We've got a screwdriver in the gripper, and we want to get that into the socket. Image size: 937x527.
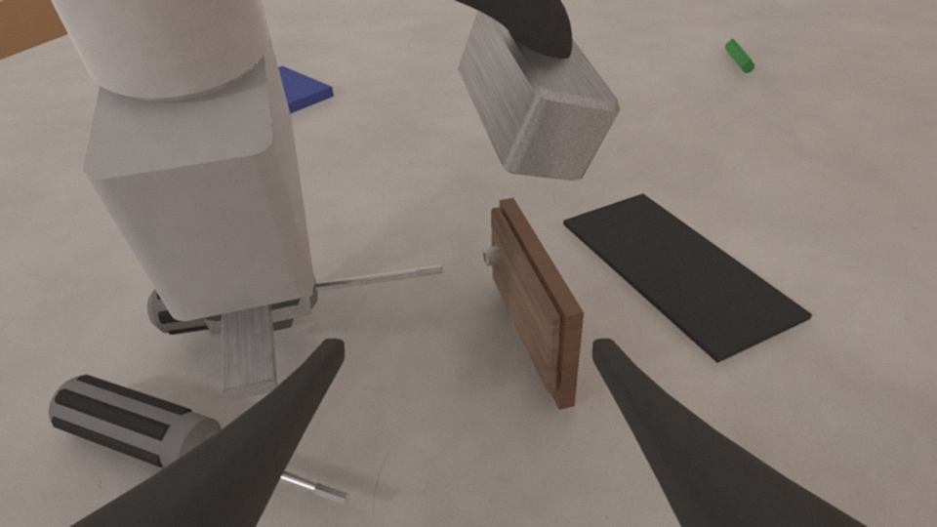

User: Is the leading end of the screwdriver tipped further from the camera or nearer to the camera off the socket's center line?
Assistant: Nearer
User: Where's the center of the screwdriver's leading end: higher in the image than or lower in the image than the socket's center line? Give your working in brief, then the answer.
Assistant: Leading end at [442, 268], socket at [484, 257]
Gap along the axis ≈ 15.1 mm
Pushed straight in, it lands at [480, 261]
Its miss has a component of 2.9 px toward the bottom of the picture
Scale that way ≈ 2.66 px/mm
Offset = 2.9 / 2.66 = 1.1 mm
Final answer: Lower
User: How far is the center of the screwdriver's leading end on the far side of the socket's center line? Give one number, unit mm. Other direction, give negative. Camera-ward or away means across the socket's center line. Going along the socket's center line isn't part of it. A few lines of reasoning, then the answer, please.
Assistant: Leading end at [442, 268], socket at [484, 257]
Gap along the axis ≈ 15.1 mm
Pushed straight in, it lands at [480, 261]
Its miss has a component of 4.8 px further from the camera
Scale that way ≈ 0.53 px/mm
Offset = 4.8 / 0.53 = 9.1 mm
Final answer: 9.1
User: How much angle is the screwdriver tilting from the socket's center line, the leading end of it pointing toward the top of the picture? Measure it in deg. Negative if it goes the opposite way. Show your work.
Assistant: Leading end at [442, 268]
50 mm back along its center line: [309, 288]
If it were straight, that would be at [308, 295]
The difference has a component of 7.4 px toward the top of the picture
At about 2.71 px/mm, that's 7.4 / 2.71 = 2.7 mm
Its tail end leans asin(2.7 / 50) = 3° that way, so its leading end points toward the bottom of the picture
Final answer: -3
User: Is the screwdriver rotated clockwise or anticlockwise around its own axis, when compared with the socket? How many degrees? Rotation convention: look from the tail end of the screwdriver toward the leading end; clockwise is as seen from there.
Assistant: Hard to tell from this view: somewhere between 32° clockwise and 19° anticlockwise. I'd look again from closer, or from another side.
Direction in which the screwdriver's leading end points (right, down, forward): [0.99, -0.14, 0.07]
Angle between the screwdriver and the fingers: 92°
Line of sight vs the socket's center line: 78°
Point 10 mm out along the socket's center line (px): [458, 262]
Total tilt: 7°
